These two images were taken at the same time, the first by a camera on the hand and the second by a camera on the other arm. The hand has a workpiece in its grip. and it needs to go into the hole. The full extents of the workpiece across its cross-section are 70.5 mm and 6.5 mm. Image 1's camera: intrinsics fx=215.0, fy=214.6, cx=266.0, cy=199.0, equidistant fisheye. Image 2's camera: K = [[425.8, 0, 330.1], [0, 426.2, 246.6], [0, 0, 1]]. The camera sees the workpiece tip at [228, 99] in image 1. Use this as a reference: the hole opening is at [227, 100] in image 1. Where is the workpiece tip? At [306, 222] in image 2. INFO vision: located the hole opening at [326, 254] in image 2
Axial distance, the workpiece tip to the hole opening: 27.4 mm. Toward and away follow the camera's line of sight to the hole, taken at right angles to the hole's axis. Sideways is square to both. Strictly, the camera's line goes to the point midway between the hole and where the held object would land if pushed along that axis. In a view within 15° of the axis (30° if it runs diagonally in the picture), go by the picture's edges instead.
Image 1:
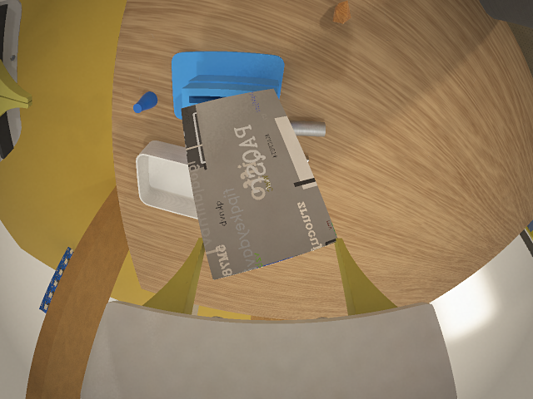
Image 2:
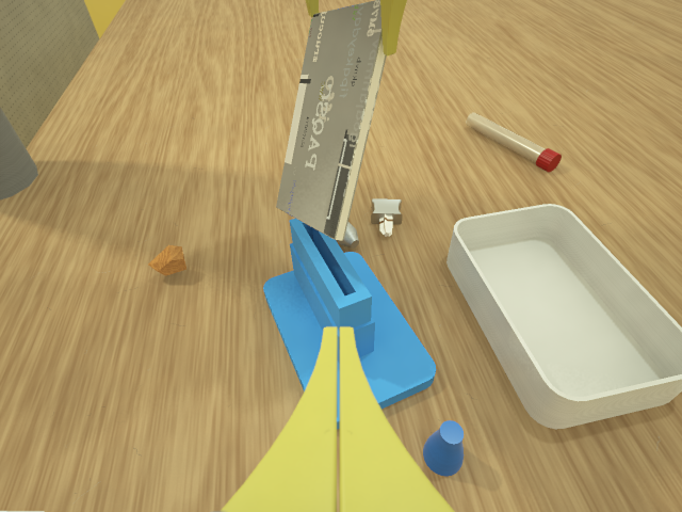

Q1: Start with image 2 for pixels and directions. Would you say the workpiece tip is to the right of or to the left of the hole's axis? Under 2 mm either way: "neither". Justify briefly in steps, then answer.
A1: Leading end at [306, 222], hole at [326, 254]
Gap along the axis ≈ 27.4 mm
Pushed straight in, it lands at [310, 254]
Its miss has a component of 16.7 px to the left
Scale that way ≈ 1.55 px/mm
Offset = 16.7 / 1.55 = 10.8 mm
Answer: left
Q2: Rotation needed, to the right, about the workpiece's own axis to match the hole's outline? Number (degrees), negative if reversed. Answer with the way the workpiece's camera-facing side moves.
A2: -7
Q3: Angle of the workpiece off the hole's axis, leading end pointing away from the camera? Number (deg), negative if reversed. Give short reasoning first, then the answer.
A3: If it were straight, the workpiece would be seen about 49° from end-on
It's seen about 79° from end-on
Its tail end leans 79 - 49 = 30° further from the camera, so its leading end points nearer to the camera
Answer: -30
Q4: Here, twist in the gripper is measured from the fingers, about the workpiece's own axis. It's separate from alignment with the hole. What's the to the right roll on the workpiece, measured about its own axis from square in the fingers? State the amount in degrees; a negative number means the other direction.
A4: -5
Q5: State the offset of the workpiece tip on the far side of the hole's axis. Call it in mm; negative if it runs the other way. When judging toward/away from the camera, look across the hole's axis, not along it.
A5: 1.9
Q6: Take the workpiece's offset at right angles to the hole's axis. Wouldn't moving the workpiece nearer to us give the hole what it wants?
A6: Yes
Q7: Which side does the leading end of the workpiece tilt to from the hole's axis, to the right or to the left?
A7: left
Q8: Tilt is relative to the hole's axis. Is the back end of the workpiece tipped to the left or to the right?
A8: right
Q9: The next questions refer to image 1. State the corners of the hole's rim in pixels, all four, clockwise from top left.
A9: [188, 95], [268, 100], [267, 108], [189, 103]
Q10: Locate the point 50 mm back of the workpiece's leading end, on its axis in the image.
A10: [244, 152]
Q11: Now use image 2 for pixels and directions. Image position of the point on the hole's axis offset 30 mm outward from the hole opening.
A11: [324, 219]
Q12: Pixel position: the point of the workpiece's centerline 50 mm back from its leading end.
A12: [323, 138]
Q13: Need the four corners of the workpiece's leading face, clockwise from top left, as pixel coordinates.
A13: [276, 207], [284, 208], [343, 240], [334, 239]
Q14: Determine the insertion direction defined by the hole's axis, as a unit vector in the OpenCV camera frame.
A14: [0.04, 0.71, 0.71]
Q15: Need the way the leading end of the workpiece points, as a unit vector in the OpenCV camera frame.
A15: [-0.21, 0.95, 0.24]
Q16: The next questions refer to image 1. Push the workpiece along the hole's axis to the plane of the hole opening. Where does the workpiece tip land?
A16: [233, 90]
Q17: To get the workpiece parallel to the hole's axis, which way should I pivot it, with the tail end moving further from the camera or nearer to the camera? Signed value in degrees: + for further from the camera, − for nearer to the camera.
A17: -13
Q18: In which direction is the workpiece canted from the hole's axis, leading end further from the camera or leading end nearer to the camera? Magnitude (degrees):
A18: nearer, 13 degrees
